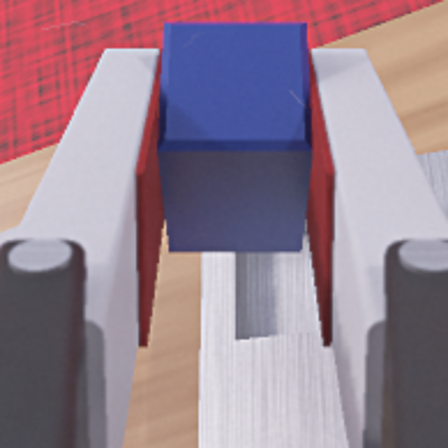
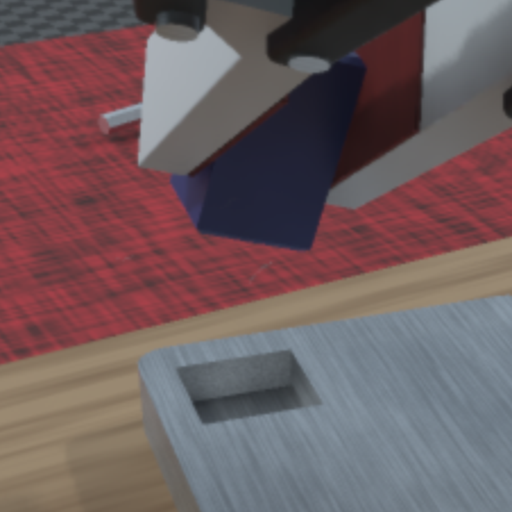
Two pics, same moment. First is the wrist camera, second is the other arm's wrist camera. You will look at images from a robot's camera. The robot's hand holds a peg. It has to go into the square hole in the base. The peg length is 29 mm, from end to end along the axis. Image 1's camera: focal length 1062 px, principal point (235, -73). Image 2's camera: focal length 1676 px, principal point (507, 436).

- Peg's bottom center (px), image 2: (237, 221)
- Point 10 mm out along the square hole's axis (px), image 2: (244, 326)
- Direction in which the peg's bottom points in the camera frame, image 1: [0.00, 0.64, 0.77]
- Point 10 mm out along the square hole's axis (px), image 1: (272, 246)
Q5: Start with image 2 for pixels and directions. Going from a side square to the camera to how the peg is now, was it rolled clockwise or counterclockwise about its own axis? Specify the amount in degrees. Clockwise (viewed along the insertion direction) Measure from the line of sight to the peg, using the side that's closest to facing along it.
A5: 20° counterclockwise
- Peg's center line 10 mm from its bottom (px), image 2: (256, 156)
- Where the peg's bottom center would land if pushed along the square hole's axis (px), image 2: (247, 384)
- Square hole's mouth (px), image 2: (248, 385)
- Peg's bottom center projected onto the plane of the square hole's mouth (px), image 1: (291, 270)
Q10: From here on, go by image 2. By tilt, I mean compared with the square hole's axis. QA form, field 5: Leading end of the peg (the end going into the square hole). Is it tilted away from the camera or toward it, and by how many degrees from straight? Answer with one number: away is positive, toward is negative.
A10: -4°
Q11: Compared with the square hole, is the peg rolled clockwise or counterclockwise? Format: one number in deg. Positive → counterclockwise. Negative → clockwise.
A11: 0
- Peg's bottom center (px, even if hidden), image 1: (235, 194)
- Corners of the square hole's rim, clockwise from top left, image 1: (234, 224), (346, 208), (354, 326), (234, 340)
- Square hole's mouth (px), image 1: (291, 272)
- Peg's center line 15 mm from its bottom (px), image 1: (235, 139)
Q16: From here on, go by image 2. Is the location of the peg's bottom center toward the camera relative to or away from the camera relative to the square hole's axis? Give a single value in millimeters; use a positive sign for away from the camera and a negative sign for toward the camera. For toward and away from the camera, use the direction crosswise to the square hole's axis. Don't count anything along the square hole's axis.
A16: 0
